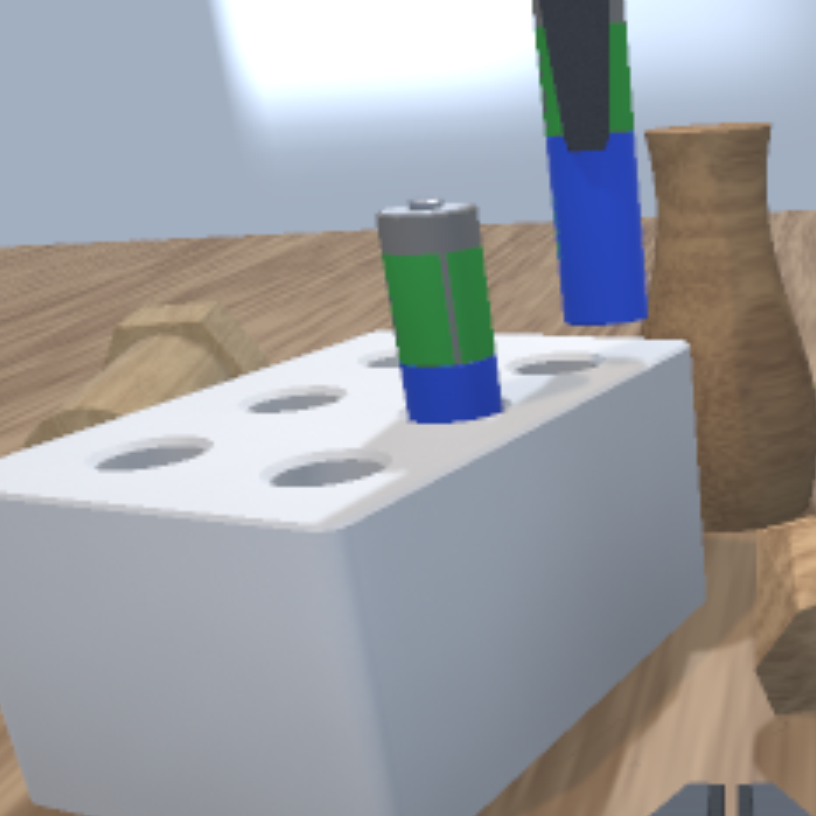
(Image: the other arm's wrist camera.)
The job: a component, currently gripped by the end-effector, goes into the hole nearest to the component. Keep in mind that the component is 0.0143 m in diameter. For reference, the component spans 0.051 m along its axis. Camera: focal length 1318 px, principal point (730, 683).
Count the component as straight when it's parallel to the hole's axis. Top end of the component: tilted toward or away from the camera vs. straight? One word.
away

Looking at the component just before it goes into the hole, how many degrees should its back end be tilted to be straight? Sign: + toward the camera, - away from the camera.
+4°

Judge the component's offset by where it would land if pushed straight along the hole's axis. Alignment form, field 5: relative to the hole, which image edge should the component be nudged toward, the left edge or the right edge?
Left edge

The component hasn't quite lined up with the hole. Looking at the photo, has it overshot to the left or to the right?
It has overshot to the right.
